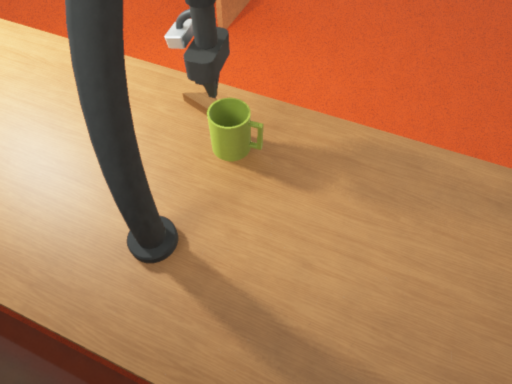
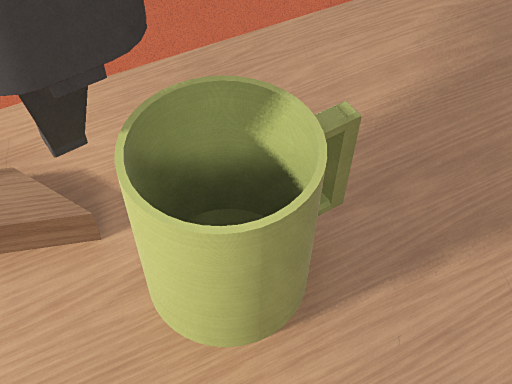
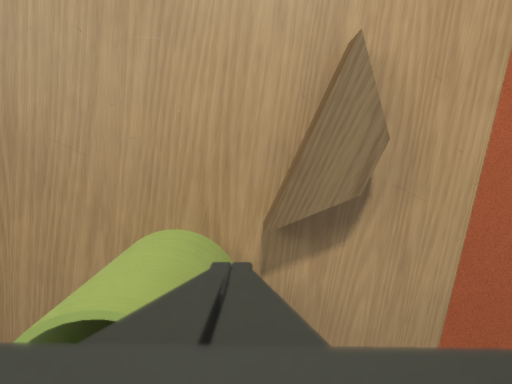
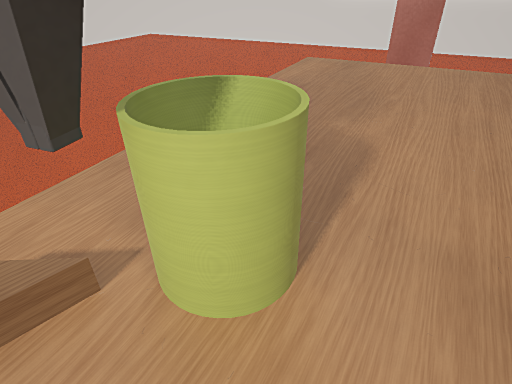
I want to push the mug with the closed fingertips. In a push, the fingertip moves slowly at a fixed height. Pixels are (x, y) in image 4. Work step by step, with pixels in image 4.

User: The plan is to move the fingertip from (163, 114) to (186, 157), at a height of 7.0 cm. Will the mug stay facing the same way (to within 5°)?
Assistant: Center of mass: (228, 196)
Looking along the push, its line passes 2.0 cm right of the center of mass.
Pushing on the right turns it counterclockwise.
Answer: No
